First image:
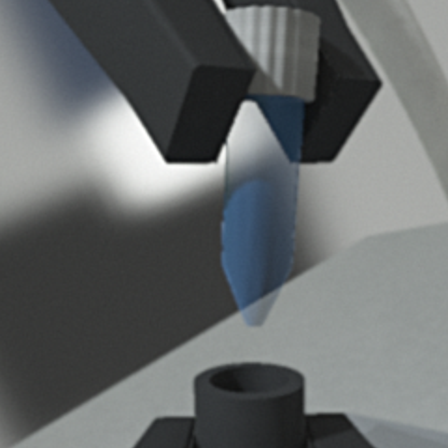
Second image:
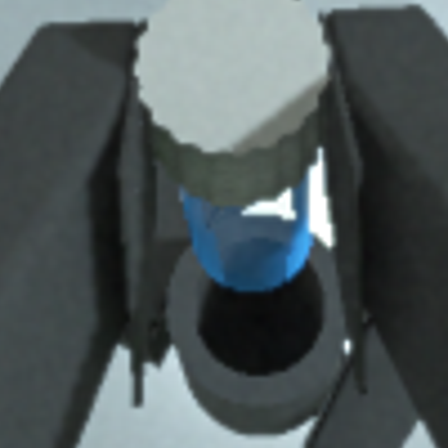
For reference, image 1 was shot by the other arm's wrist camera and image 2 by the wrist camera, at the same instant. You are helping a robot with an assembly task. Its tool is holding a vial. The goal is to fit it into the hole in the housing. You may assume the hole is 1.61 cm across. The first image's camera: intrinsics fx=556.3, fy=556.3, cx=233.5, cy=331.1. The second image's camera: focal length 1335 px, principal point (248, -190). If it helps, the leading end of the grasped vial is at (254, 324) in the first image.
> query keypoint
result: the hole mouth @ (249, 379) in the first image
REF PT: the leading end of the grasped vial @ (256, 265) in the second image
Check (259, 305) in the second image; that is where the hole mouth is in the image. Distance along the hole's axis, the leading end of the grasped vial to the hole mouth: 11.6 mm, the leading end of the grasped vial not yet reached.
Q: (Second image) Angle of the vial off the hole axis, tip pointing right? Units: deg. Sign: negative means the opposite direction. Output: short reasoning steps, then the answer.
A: Tip at (256, 265)
50 mm back along its center line: (233, 72)
If it were straight, that would be at (248, 120)
The difference has a component of 15.2 px left
At about 11.97 px/mm, that's 15.2 / 11.97 = 1.3 mm
Its rear end leans asin(1.3 / 50) = 1° that way, so its tip points right
=> 1
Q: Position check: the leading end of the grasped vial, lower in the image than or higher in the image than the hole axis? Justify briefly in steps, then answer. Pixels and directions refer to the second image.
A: Tip at (256, 265), hole at (259, 305)
Gap along the axis ≈ 11.6 mm
Pushed straight in, it lands at (257, 288)
Its miss has a component of 17.1 px up in the image
Scale that way ≈ 8.58 px/mm
Offset = 17.1 / 8.58 = 2.0 mm
=> higher
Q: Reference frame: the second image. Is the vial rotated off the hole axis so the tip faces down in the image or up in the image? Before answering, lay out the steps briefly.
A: Tip at (256, 265)
50 mm back along its center line: (233, 72)
If it were straight, that would be at (248, 120)
The difference has a component of 48.2 px up in the image
At about 11.51 px/mm, that's 48.2 / 11.51 = 4.2 mm
Its rear end leans asin(4.2 / 50) = 5° that way, so its tip points down in the image
=> down
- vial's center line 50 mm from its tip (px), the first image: (269, 34)
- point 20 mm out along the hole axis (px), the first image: (247, 279)
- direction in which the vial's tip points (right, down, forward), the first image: [-0.04, 0.95, 0.30]
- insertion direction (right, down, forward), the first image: [0.02, 0.97, 0.25]
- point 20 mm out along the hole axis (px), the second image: (257, 265)
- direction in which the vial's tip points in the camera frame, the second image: [0.04, 0.60, 0.80]
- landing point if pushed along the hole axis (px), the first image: (255, 381)
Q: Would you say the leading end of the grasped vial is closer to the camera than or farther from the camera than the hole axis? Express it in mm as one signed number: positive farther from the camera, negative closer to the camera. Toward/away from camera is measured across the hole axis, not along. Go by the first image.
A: -1.6
